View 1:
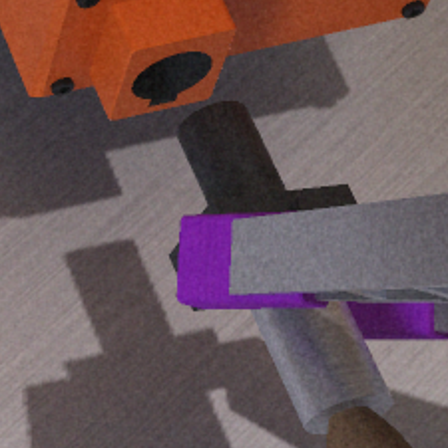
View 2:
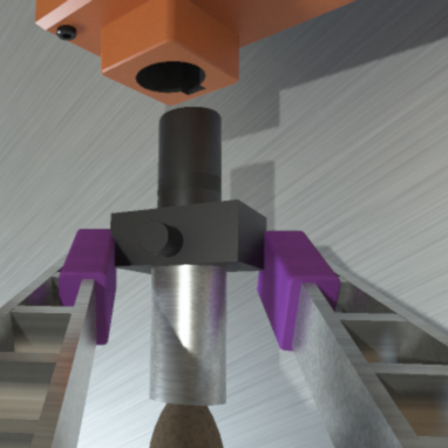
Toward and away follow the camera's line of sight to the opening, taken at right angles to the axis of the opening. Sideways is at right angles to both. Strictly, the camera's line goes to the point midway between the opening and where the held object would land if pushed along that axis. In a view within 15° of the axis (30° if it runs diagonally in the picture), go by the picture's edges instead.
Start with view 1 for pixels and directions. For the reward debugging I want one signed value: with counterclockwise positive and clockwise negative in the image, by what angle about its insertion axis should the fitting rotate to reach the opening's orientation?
13.6°

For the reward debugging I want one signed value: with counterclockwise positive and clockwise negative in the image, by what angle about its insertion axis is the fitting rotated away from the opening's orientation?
-13.6°

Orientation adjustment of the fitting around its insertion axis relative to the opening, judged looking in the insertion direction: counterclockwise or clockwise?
counterclockwise

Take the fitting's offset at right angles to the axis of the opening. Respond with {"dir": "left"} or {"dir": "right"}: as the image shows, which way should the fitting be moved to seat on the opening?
{"dir": "left"}

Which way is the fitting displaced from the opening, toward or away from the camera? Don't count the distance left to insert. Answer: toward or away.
away
